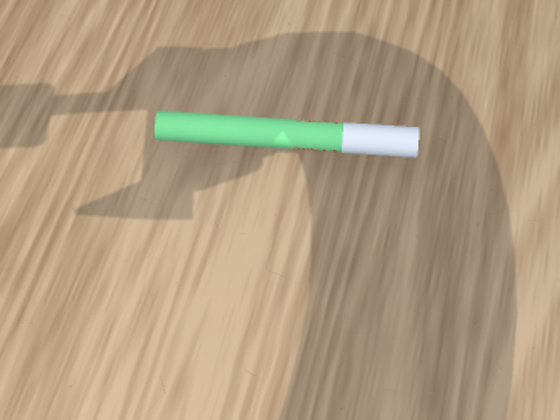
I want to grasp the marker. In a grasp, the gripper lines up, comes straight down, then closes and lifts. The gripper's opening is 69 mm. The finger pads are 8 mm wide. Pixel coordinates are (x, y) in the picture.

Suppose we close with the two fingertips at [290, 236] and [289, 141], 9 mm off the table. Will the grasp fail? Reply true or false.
true
